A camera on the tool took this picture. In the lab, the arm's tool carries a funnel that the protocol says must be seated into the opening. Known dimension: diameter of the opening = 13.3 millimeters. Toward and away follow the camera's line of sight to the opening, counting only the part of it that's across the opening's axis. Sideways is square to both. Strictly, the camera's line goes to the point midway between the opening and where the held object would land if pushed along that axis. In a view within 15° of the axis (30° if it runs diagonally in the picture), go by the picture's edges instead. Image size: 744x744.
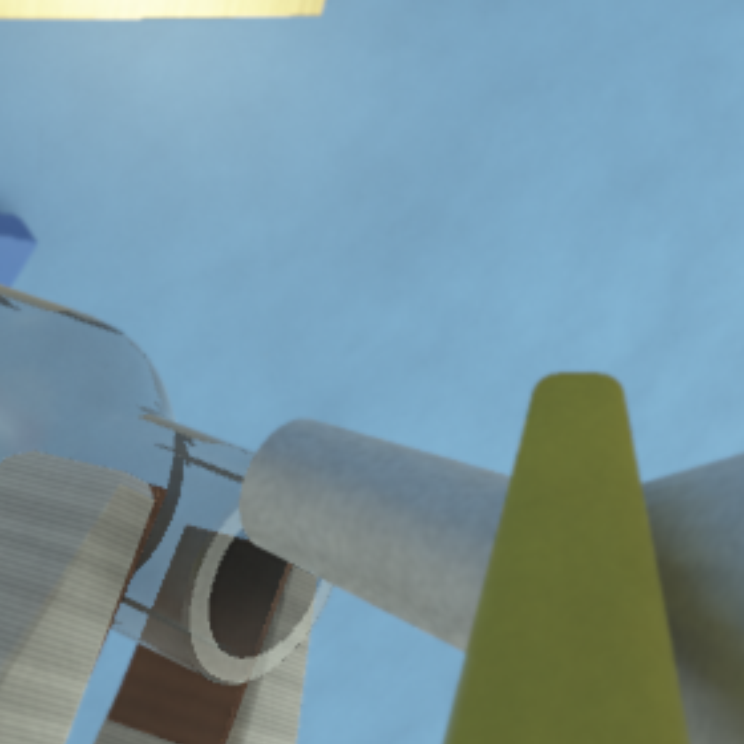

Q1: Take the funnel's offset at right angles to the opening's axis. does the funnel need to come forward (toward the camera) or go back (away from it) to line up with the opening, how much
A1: back, 13.4 mm
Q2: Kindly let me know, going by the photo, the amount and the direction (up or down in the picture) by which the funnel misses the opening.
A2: Up, 7.0 mm
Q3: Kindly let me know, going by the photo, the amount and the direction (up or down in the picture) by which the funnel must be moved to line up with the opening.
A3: Down, 7.0 mm
